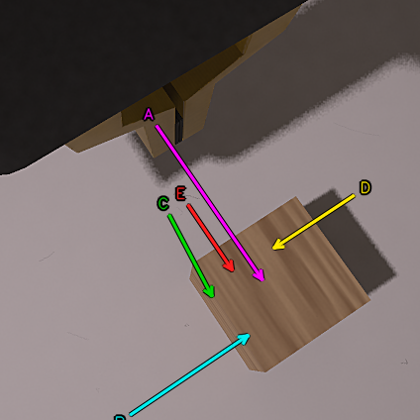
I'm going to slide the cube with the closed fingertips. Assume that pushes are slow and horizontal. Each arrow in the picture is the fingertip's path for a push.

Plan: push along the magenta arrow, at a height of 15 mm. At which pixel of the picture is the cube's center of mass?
(271, 288)

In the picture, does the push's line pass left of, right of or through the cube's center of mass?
Through it

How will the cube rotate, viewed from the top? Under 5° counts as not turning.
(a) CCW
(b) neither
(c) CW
b
